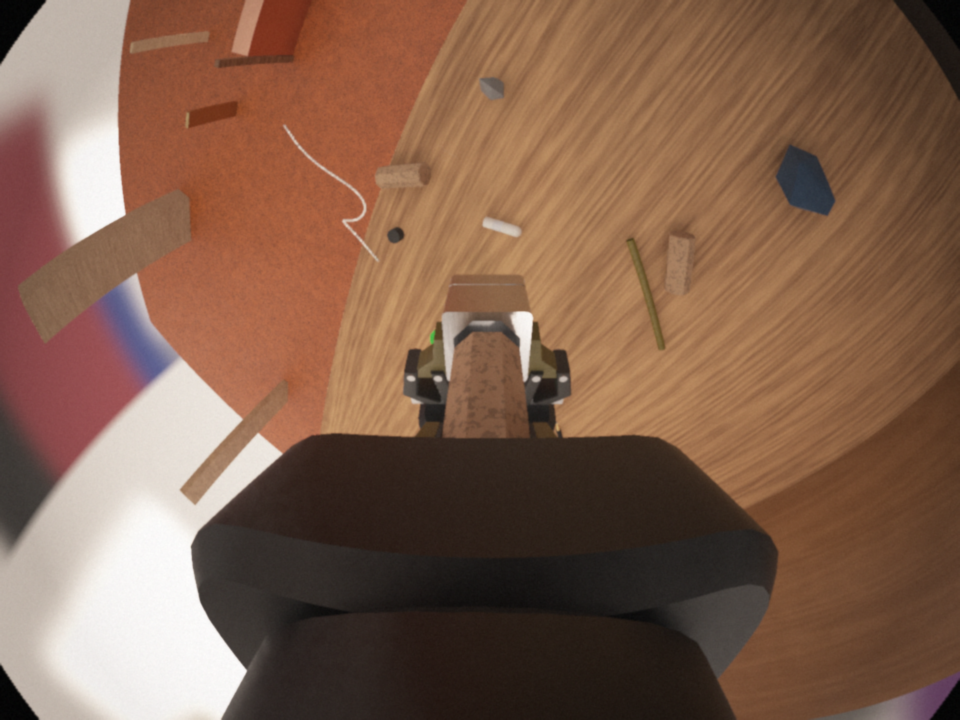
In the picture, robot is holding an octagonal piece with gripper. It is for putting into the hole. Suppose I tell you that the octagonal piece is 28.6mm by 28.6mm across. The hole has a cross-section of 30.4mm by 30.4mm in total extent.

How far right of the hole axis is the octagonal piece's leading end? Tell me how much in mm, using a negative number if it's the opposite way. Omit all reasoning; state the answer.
0.0
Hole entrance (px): [487, 349]
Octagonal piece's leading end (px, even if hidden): [486, 357]
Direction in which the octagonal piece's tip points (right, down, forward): [0.01, -0.60, 0.80]
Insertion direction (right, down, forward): [0.01, -0.60, 0.80]
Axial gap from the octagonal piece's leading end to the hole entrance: 6.3 mm
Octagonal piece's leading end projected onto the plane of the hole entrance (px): [487, 349]
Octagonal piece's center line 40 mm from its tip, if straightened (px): [486, 423]
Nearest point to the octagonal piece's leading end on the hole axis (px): [486, 357]
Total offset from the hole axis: 0.0 mm
